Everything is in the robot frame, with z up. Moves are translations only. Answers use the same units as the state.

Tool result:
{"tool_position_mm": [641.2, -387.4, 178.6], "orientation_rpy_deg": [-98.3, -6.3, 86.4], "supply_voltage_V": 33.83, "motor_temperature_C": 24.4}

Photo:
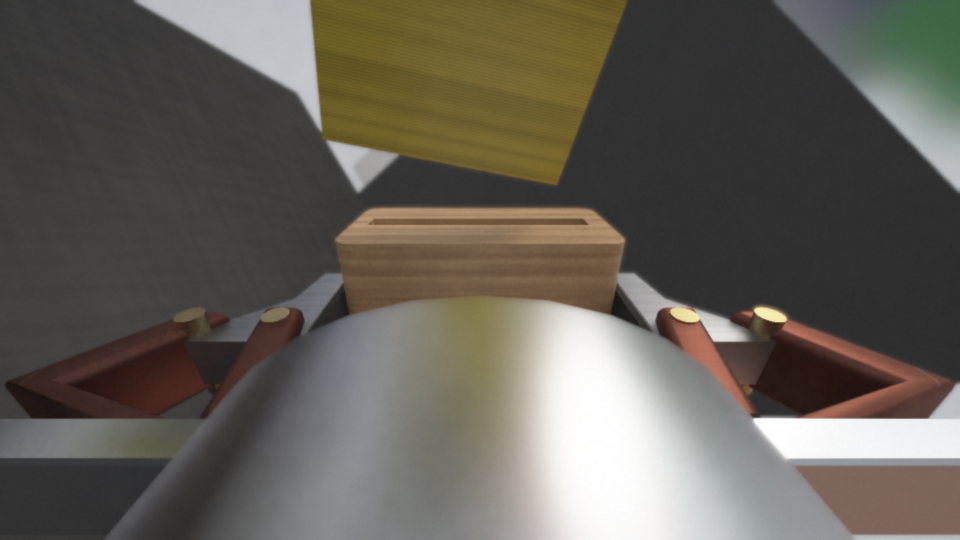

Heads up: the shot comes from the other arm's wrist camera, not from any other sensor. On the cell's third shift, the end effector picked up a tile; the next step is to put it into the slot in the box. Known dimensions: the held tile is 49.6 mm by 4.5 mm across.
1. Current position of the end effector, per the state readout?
[641.2, -387.4, 178.6]

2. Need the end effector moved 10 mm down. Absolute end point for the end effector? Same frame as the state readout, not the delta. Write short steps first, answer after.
Now at [641.2, -387.4, 178.6]
Move by [0.0, 0.0, -10.0]
x: 641.2 + 0.0 = 641.2
y: -387.4 + 0.0 = -387.4
z: 178.6 - 10.0 = 168.6
So: [641.2, -387.4, 168.6]
